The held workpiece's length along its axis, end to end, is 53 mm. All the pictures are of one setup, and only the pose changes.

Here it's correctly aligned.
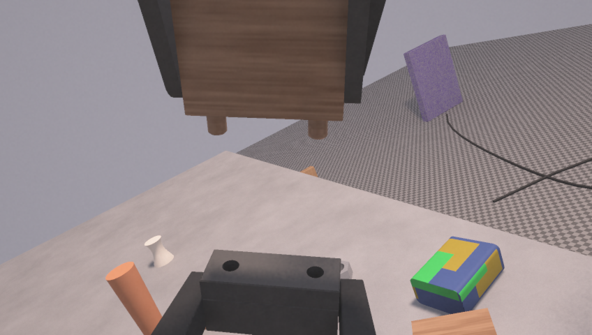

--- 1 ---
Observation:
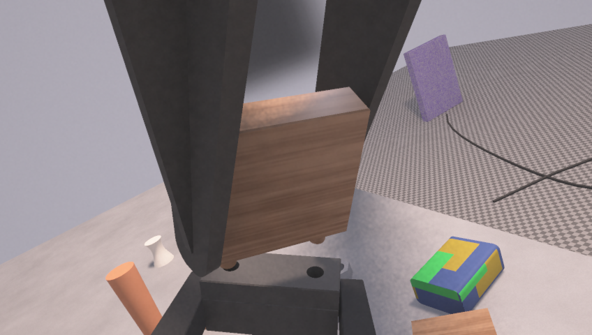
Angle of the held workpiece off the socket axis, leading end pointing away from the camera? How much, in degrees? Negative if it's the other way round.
14
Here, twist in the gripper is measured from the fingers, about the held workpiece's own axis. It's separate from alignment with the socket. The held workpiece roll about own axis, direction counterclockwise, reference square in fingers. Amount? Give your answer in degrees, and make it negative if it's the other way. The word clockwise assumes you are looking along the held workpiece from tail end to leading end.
-23
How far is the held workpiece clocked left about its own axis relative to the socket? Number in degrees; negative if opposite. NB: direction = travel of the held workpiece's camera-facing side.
-28
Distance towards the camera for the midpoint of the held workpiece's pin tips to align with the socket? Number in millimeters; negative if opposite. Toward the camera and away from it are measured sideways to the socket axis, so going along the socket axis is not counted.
-7.4
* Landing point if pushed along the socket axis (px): (274, 283)

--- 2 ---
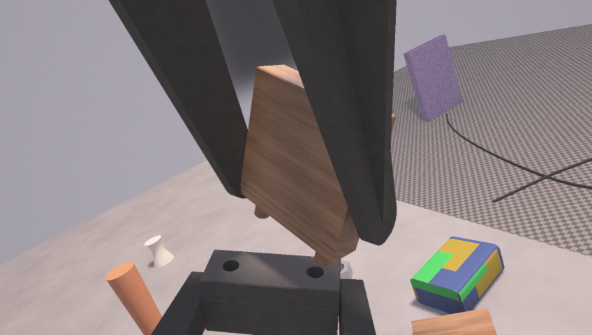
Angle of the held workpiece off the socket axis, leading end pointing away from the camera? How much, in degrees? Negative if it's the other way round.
1
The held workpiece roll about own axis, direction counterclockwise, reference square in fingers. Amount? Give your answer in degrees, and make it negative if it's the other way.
-5
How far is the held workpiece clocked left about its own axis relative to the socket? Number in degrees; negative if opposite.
39
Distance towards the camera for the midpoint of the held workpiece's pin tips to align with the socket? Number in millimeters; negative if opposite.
1.5
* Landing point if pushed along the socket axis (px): (290, 265)

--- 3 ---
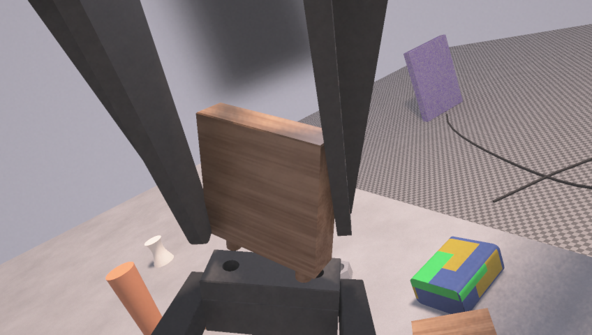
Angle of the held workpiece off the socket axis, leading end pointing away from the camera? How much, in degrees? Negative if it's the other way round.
1
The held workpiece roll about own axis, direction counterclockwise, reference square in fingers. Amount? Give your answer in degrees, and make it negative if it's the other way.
-27
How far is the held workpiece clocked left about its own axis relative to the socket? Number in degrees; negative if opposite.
25
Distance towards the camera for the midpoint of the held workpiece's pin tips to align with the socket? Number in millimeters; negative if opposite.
2.2
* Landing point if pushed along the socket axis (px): (267, 264)

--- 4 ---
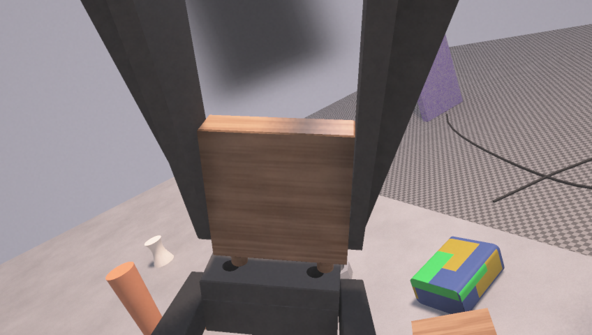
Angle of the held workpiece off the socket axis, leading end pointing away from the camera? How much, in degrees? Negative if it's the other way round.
2
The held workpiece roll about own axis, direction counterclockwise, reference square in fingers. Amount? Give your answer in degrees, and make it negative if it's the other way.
0
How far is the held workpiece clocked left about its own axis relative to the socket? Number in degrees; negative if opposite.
0
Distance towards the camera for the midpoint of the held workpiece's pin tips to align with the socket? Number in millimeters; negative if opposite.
-0.5
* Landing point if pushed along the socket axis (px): (282, 269)

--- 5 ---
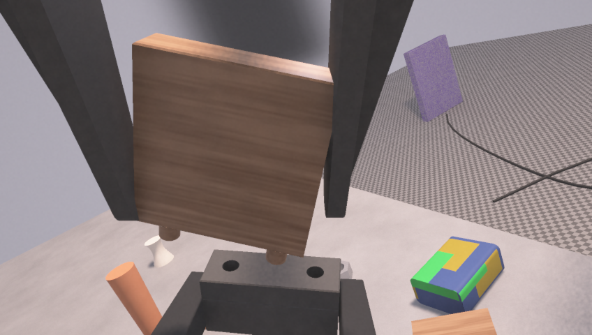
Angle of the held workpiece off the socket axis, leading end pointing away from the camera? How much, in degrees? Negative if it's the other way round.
3
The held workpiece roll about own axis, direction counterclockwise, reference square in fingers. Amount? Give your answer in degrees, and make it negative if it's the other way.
-9
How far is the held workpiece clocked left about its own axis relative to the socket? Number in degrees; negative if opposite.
1
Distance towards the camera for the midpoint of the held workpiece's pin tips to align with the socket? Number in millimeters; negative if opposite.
-20.6
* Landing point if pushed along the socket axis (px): (229, 318)

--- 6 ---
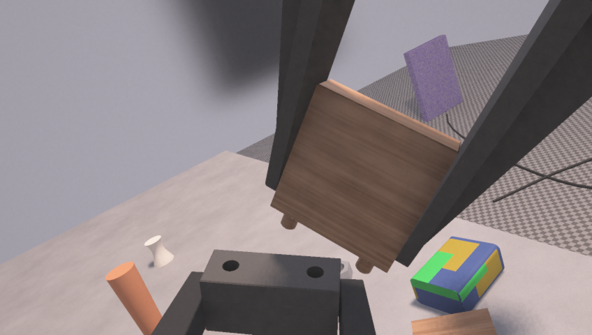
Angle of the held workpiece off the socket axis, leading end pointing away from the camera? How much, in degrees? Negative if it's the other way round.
1
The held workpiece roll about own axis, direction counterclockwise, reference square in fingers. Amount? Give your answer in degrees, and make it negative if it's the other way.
1
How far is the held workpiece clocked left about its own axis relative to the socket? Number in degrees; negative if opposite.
18
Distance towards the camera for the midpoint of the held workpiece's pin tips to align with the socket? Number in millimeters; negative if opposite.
3.4
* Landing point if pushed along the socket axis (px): (323, 262)

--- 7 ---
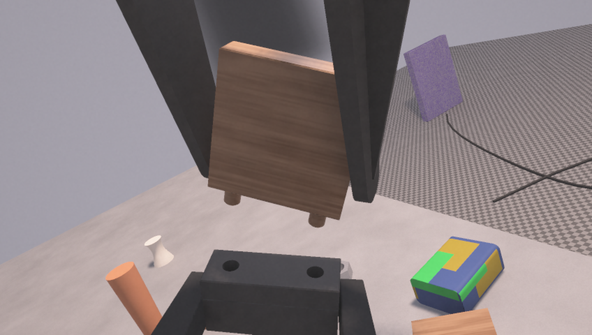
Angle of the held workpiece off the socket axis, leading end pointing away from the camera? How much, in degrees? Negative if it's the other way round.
1
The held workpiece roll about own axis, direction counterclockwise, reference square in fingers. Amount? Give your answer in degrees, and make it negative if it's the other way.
12
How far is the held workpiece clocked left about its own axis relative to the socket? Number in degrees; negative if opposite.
5
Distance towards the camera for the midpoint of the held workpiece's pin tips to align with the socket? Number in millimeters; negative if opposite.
6.1
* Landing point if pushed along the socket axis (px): (275, 257)
